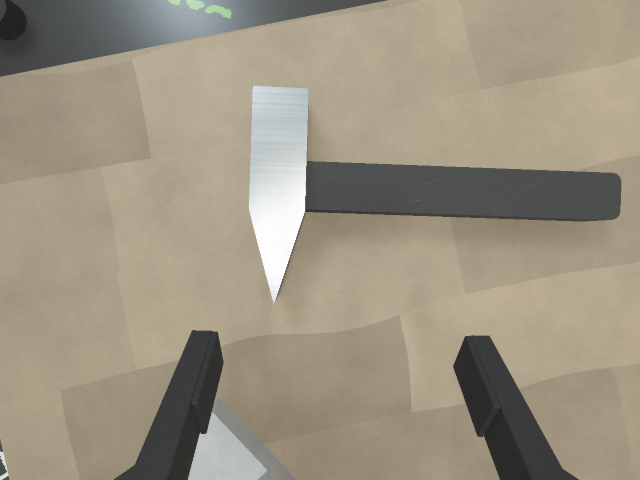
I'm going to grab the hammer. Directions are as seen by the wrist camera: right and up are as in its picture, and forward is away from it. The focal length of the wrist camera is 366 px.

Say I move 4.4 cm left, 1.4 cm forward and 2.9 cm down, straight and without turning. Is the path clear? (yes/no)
yes

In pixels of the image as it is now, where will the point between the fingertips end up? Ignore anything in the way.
(210, 419)
